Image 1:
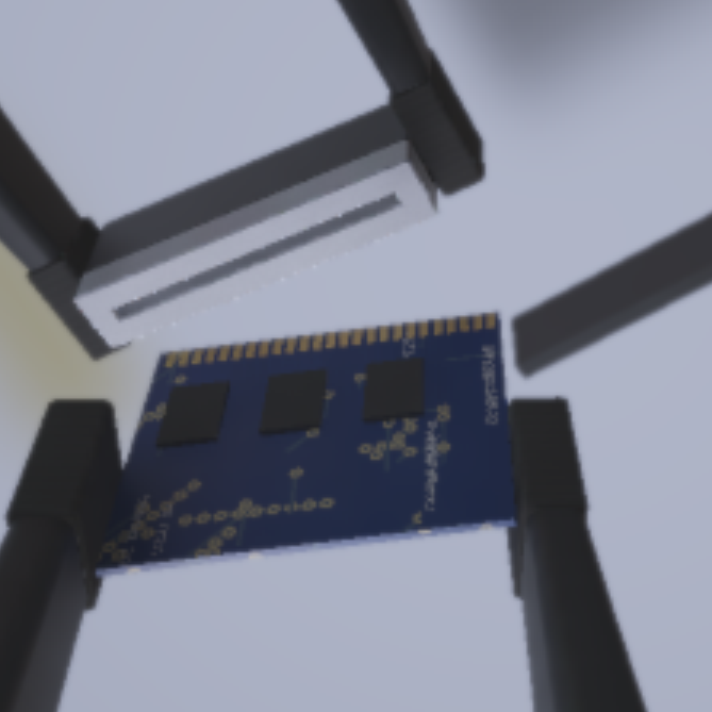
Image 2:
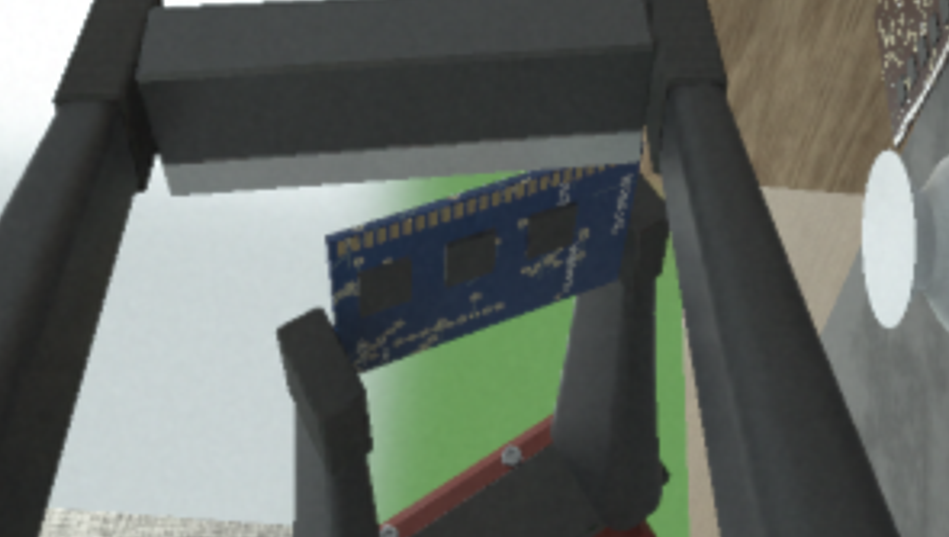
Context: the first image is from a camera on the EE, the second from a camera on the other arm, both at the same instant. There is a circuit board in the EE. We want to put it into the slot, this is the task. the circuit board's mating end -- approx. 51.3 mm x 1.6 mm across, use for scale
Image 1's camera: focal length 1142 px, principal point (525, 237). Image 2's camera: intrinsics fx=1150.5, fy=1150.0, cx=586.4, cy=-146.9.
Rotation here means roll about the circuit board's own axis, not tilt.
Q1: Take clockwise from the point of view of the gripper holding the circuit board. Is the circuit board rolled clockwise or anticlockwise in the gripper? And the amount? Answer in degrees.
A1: 10.1° anticlockwise
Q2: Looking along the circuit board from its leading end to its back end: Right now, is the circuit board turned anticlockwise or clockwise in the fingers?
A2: clockwise
